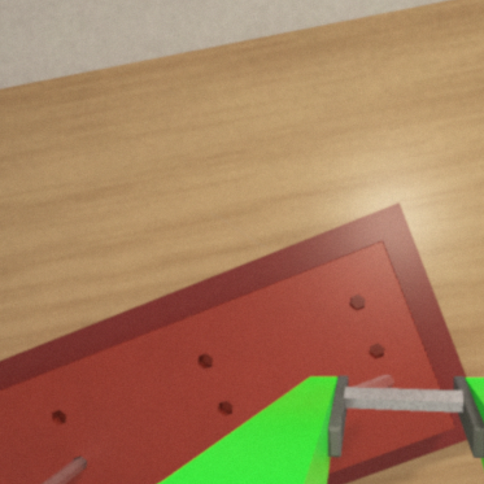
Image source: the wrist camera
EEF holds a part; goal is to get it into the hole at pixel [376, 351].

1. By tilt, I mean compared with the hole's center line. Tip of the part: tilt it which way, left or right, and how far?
5.2° to the left
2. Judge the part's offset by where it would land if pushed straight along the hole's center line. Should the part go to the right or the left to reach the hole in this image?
The left
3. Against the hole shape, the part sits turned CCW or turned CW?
CW
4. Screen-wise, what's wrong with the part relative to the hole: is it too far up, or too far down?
It's too far down on the screen.
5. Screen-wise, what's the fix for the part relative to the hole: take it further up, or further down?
Take it further up on the screen.
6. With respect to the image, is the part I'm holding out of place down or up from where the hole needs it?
down
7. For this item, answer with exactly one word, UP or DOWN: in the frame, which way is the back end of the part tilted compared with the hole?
UP
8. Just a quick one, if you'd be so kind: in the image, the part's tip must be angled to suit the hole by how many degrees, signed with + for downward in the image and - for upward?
-13.1°
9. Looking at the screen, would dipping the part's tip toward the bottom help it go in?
No
